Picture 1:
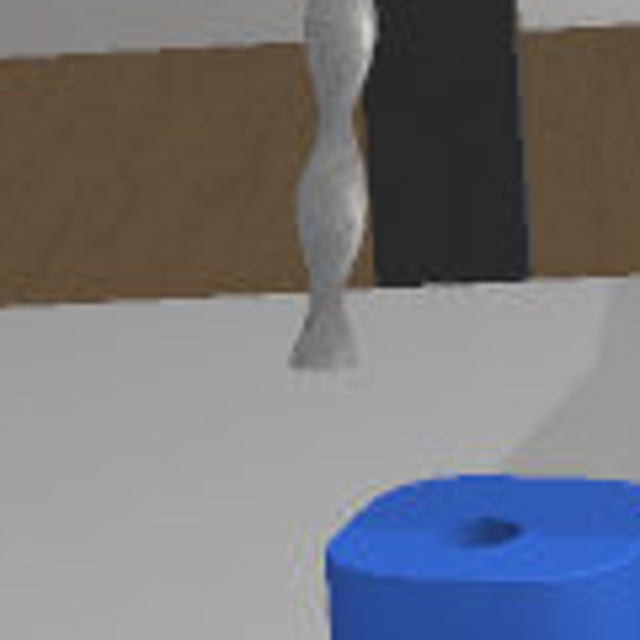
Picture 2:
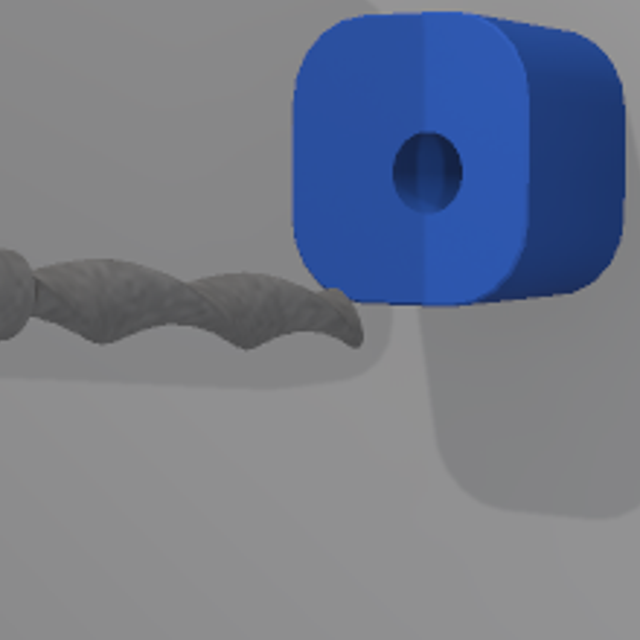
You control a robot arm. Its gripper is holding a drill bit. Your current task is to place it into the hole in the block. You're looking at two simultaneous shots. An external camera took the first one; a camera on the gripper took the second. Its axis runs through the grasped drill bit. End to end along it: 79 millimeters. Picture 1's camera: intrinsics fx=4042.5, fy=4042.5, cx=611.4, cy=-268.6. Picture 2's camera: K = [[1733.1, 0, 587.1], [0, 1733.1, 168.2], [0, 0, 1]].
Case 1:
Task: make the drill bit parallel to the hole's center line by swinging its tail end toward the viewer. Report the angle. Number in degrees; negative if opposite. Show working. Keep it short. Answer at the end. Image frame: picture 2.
If it were straight, the drill bit would be seen about 35° from end-on
It's seen about 38° from end-on
Its tail end leans 38 - 35 = 3° away from the viewer, so its leading end points toward the viewer
Final answer: 3
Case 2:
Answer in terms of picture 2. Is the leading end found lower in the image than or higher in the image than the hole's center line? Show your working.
Leading end at (344,317), hole at (427,172)
Gap along the axis ≈ 17.5 mm
Pushed straight in, it lands at (436,307)
Its miss has a component of 135.2 px toward the bottom of the picture
Scale that way ≈ 9.01 px/mm
Offset = 135.2 / 9.01 = 15.0 mm
Final answer: Lower
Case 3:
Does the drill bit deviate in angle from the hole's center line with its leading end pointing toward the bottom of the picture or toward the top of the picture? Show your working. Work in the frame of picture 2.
Leading end at (344,317)
30 mm back along its center line: (130,303)
If it were straight, that would be at (143,339)
The difference has a component of 36.4 px toward the top of the picture
At about 11.57 px/mm, that's 36.4 / 11.57 = 3.1 mm
Its tail end leans asin(3.1 / 30) = 6° that way, so its leading end points toward the bottom of the picture
Final answer: Down
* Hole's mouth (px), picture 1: (476,533)
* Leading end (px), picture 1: (323,365)
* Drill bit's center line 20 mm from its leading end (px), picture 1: (332,173)
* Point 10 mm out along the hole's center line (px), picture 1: (470,438)
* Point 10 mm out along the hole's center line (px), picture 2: (376,171)
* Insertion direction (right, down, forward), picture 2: [0.45, 0.01, 0.89]
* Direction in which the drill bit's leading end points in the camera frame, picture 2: [0.50, 0.12, 0.86]
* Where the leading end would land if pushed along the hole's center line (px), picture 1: (334,531)
